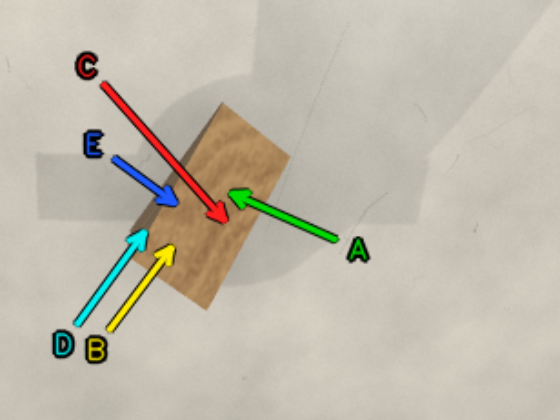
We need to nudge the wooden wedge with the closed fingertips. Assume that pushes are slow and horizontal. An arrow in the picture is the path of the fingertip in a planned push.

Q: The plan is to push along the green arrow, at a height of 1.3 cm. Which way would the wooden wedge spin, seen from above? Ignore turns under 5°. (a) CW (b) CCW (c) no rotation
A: b
